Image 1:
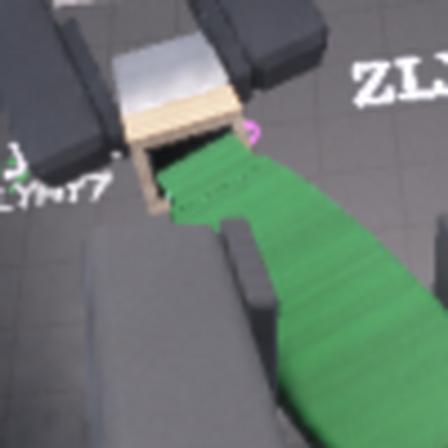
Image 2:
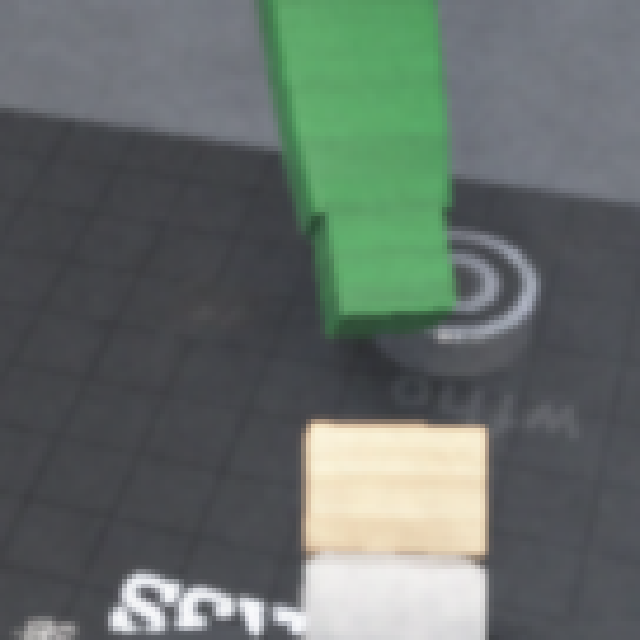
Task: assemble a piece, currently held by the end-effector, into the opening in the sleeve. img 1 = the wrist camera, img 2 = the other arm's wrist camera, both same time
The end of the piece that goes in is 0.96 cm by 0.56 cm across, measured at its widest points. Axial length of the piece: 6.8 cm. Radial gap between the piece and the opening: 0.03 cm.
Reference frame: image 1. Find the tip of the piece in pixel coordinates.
x=204, y=174

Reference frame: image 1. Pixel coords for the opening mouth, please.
x=195, y=162

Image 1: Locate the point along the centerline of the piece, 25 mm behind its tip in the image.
x=271, y=253

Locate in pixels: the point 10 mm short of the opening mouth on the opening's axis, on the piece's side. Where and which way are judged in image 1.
x=205, y=191

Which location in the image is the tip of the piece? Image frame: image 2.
x=390, y=323

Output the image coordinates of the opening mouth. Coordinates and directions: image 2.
x=392, y=442

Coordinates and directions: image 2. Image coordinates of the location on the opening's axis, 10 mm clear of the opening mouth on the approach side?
x=394, y=327

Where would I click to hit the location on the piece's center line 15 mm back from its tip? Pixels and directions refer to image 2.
x=367, y=158

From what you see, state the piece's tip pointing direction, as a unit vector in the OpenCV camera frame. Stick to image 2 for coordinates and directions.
[0.07, 0.96, -0.28]

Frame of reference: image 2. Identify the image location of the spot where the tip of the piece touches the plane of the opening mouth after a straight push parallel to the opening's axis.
x=388, y=436

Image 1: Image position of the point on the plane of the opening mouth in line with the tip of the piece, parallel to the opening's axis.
x=194, y=146

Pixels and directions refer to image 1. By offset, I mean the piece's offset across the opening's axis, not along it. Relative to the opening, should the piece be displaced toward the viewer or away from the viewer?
Away from the viewer

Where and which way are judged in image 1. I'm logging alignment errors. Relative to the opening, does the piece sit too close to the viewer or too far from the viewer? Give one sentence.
It sits too close to the viewer.

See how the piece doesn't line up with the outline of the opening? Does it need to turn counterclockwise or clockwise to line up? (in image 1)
clockwise

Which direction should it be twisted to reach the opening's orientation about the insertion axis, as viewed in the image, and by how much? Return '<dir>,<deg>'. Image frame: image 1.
clockwise,11

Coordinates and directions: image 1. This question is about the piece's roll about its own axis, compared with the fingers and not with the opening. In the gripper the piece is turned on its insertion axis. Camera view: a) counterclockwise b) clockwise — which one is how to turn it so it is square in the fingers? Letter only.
b
